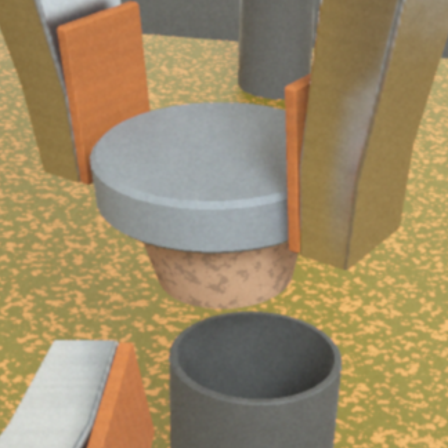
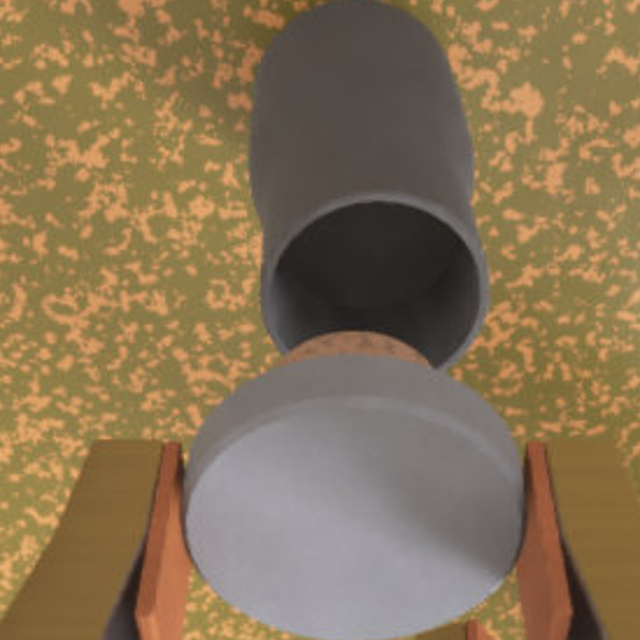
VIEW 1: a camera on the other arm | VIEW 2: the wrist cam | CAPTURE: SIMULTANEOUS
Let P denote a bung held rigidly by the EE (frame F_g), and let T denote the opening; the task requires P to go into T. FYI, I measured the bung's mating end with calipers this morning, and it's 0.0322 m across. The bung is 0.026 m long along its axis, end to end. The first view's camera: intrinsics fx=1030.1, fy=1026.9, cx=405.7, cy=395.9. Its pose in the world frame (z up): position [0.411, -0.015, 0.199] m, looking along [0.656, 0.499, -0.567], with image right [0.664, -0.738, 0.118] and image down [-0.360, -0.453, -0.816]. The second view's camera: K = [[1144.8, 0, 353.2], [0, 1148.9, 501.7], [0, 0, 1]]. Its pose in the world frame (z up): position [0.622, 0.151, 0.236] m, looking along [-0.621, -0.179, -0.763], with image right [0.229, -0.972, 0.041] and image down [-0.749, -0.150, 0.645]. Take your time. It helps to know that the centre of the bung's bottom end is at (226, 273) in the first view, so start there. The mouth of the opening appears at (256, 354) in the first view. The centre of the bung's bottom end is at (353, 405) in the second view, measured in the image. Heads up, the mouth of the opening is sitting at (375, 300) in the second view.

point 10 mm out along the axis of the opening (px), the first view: (258, 313)
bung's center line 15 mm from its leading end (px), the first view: (221, 204)
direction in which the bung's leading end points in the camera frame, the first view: [-0.05, 0.79, 0.61]
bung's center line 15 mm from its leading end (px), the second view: (353, 476)
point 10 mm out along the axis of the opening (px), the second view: (379, 334)
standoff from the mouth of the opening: 20.1 mm
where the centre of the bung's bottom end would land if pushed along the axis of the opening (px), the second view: (348, 331)
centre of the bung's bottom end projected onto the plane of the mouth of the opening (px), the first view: (224, 358)

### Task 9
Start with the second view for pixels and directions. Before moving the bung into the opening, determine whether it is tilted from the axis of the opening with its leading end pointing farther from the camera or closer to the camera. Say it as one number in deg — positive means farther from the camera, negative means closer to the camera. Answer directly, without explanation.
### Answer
-4

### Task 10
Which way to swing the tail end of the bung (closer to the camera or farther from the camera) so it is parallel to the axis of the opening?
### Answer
closer

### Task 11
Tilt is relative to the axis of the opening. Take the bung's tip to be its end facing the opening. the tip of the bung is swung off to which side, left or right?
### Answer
right

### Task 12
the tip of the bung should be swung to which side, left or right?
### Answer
left

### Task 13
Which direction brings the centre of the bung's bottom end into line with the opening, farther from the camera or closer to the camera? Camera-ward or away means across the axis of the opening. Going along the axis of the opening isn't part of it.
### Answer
closer

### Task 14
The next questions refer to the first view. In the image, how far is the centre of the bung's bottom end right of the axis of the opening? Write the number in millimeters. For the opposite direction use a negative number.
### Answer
-6.6

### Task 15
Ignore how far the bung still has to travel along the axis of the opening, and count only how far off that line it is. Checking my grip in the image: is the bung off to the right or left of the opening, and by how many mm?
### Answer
Left, 6.6 mm
